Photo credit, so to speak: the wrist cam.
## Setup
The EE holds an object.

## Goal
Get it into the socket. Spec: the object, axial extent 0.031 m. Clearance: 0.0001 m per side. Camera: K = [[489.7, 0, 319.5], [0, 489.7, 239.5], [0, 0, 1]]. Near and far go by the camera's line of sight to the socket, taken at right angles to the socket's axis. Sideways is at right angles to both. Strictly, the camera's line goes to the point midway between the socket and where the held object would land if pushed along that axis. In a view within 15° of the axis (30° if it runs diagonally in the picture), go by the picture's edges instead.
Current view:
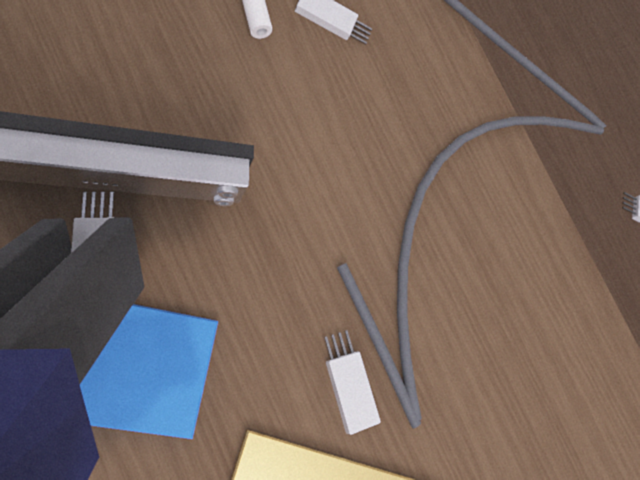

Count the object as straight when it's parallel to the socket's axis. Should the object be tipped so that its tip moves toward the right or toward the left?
Its tip should move toward the right.
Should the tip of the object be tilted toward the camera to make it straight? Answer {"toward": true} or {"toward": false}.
{"toward": false}
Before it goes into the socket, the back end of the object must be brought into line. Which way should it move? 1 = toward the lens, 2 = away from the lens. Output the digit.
1
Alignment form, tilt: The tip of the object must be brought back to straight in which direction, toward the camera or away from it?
The tip must be brought back 5° away from the camera.
